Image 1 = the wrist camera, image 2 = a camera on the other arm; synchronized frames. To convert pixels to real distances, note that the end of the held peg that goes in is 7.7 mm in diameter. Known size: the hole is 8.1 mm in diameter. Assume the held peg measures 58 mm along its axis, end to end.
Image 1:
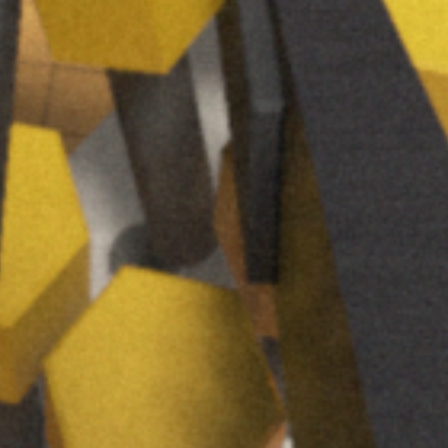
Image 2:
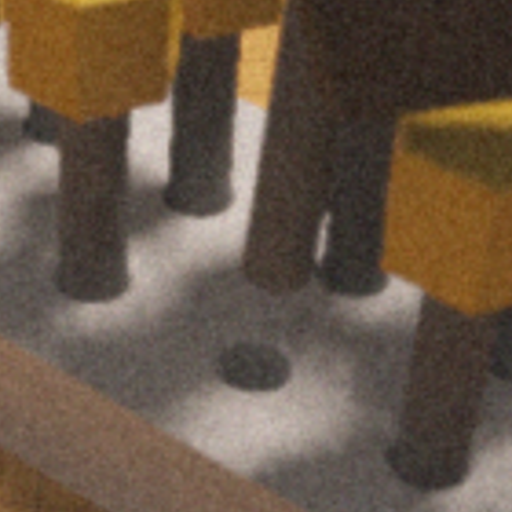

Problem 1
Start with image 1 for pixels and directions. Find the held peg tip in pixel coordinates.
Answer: (184, 228)
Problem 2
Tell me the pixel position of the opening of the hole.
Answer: (144, 257)
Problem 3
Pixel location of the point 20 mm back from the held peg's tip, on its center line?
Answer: (161, 128)
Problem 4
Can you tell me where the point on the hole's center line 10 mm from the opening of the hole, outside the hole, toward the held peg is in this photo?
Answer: (146, 208)
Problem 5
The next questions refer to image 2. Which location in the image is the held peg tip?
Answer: (277, 265)
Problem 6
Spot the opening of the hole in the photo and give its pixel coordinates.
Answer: (254, 363)
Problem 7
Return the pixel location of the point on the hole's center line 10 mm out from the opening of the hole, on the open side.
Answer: (260, 292)
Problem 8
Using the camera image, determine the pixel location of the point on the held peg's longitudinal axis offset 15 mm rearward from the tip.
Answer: (296, 163)
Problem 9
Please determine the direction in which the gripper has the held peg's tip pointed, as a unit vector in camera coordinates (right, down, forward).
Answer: [-0.10, 0.60, 0.79]
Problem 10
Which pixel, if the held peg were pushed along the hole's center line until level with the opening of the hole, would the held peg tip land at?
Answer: (270, 338)
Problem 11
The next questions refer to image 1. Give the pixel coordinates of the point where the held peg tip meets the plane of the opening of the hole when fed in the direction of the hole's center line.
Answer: (181, 278)
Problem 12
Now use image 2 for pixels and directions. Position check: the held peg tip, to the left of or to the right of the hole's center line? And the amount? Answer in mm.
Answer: 1.5 mm right
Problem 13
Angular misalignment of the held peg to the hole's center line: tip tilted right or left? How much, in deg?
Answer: 3.6° left
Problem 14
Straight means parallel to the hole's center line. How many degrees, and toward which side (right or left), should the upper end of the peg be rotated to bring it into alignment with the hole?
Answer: 3.6° to the left
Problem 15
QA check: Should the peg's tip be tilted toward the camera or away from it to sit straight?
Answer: The tip should be tilted 7.8° toward the camera.
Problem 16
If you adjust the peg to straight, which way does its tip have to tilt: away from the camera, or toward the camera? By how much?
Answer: Toward the camera, 7.8 degrees
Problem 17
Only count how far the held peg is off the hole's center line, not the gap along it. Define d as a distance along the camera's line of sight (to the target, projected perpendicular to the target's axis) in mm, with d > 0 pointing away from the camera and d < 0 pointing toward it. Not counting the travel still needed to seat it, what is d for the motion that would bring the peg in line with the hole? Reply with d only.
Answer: -4.2
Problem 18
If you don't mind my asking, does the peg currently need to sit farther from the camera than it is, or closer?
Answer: closer
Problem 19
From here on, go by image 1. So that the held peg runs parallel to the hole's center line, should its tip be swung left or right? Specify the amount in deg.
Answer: 8.1° left
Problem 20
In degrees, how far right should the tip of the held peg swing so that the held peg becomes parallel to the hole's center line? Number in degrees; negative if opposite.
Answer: -8.1
